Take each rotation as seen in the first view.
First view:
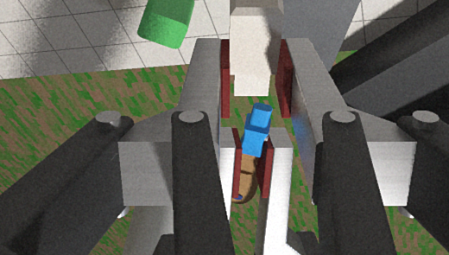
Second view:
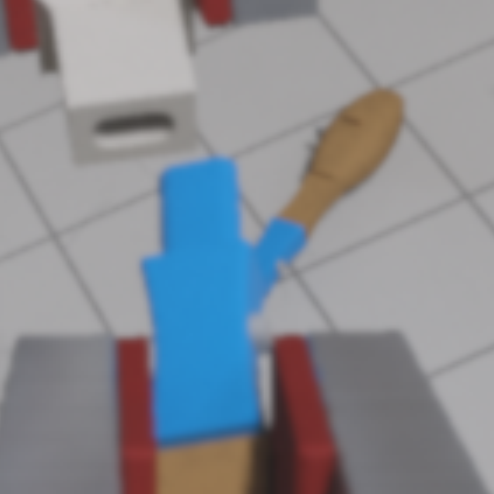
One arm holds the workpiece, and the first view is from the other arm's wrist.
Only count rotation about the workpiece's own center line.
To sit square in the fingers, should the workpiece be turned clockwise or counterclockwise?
Counterclockwise
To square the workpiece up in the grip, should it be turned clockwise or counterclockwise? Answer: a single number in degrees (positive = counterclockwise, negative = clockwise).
15
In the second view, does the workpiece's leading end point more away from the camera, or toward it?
Away
